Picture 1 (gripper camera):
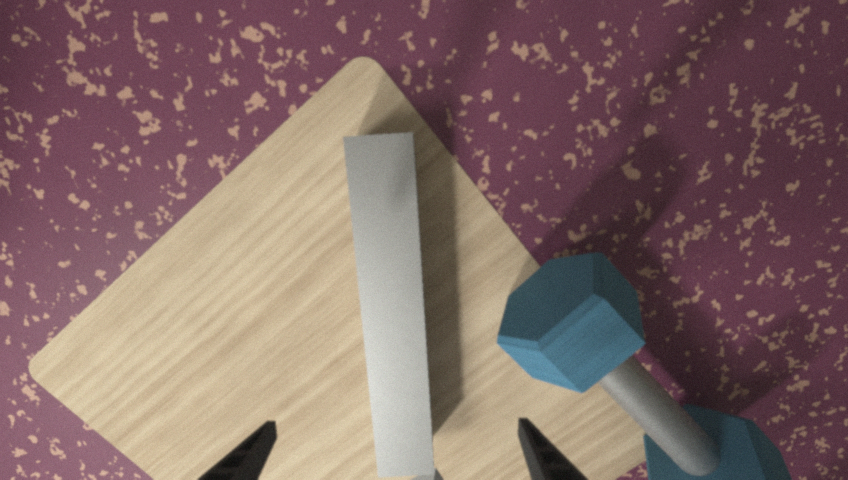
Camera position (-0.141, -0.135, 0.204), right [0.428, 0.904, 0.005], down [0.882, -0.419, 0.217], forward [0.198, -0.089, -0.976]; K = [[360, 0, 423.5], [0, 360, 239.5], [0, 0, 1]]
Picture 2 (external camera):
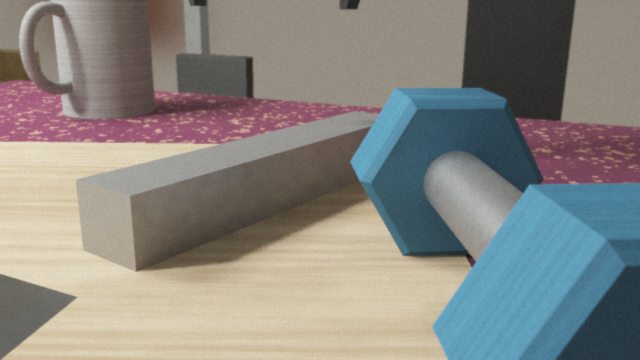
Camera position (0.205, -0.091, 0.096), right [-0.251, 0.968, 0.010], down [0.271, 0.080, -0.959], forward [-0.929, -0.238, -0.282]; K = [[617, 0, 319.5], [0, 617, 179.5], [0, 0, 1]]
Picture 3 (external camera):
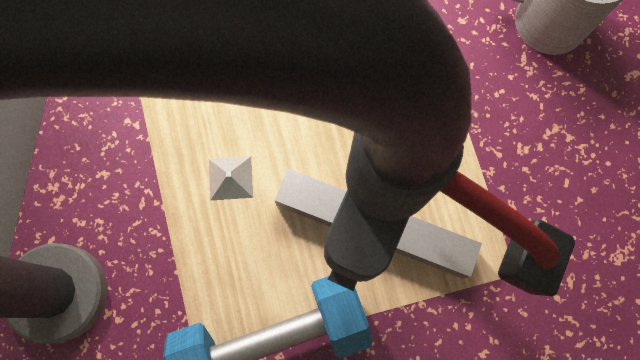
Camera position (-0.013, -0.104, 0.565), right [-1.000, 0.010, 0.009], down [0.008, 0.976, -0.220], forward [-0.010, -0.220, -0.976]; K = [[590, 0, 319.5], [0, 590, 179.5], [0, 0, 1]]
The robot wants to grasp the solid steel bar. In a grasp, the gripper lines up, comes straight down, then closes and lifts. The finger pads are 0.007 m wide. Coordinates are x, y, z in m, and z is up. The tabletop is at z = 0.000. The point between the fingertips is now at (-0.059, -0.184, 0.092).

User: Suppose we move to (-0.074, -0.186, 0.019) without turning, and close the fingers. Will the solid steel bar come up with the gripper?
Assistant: Yes

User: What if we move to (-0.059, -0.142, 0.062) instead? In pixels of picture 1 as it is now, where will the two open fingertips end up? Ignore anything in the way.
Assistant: (388, 342) and (590, 340)

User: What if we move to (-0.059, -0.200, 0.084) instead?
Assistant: (247, 431) and (474, 428)

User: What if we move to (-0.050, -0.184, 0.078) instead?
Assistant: (301, 421) and (517, 418)

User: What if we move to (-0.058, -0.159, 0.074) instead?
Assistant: (349, 377) and (565, 374)

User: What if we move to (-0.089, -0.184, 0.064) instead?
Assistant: (266, 325) and (473, 323)

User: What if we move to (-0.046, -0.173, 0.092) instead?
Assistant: (321, 444) and (559, 442)
